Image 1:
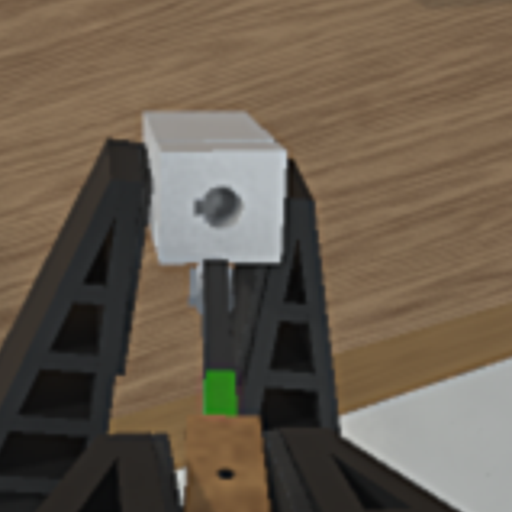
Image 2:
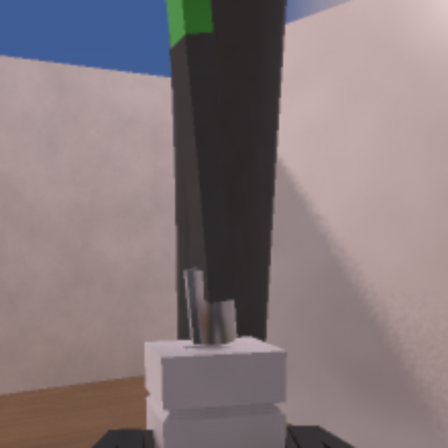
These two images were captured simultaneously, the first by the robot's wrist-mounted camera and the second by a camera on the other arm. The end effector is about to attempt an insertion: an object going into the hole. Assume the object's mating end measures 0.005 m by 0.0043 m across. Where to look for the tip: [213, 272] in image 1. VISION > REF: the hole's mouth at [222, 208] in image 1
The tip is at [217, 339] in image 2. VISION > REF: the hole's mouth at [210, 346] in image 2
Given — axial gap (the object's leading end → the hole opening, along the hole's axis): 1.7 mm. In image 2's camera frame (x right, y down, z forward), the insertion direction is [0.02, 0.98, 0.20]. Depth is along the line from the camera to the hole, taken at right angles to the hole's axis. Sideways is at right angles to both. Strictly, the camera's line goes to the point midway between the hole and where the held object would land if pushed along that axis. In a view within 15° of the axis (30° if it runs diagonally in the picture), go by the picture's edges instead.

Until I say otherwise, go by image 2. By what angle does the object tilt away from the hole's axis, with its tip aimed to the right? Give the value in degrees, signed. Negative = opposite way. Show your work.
Tip at [217, 339]
30 mm back along its center line: [190, 34]
If it were straight, that would be at [214, 43]
The difference has a component of 23.7 px to the left
At about 10.27 px/mm, that's 23.7 / 10.27 = 2.3 mm
Its rear end leans asin(2.3 / 30) = 4° that way, so its tip points to the right
So: 4
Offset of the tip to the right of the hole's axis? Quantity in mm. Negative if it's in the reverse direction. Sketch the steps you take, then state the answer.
Tip at [217, 339], hole at [210, 346]
Gap along the axis ≈ 1.7 mm
Pushed straight in, it lands at [217, 355]
Its miss has a component of 6.7 px to the right
Scale that way ≈ 8.62 px/mm
Offset = 6.7 / 8.62 = 0.8 mm
So: 0.8
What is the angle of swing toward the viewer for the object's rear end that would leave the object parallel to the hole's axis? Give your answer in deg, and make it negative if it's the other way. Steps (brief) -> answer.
If it were straight, the object would be seen about 82° from end-on
It's seen about 74° from end-on
Its rear end leans 82 - 74 = 8° toward the viewer, so its tip points away from the viewer
So: -8
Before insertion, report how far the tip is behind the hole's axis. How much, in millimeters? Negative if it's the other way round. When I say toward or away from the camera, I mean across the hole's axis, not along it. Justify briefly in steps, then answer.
Image 2: tip at [217, 339], hole at [210, 346]
Image 1: tip at [213, 272], hole at [222, 208]
Let g be the gap along the axis, d the offset away from image 2's camera, and s the offset to the right in image 2
s ≈ 0.8 mm
In image 2 it looks 0.7 mm out along the axis: 0.99 g + 0.14 d = 0.7
In image 1 it looks 5.9 mm out along the axis: 0.27 g - 0.68 d + 0.68 s = 5.9
Solving: g = 1.7 mm, d = -7.2 mm
So: -7.2
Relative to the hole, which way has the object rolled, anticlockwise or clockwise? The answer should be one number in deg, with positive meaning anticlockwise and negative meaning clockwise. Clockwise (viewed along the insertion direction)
0
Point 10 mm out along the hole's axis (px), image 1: [234, 230]
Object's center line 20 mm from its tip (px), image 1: [216, 353]
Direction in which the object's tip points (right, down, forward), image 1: [0.03, -0.48, 0.88]
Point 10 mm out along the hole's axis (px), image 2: [209, 262]
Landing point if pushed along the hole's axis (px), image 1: [211, 268]
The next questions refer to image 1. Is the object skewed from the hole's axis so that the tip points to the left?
No
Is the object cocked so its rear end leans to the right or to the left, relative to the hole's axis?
Left
